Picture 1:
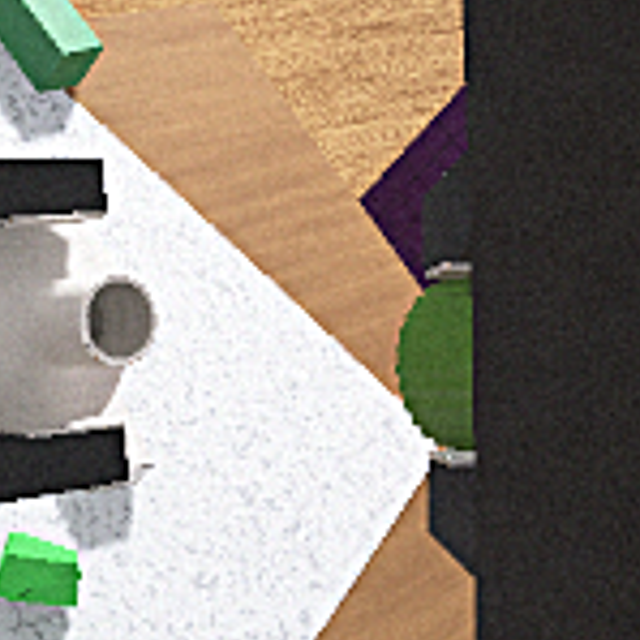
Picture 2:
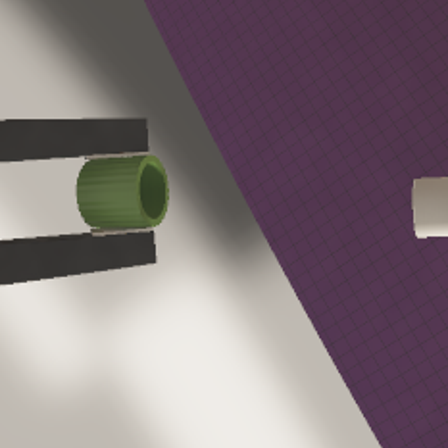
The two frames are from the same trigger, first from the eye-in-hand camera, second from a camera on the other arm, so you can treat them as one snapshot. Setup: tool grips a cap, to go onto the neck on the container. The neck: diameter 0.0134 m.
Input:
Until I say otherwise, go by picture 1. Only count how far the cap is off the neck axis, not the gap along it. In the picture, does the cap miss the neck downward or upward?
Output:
It misses downward in the picture.

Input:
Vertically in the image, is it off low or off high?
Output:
Low

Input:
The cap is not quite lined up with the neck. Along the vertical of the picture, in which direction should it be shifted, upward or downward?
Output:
Upward
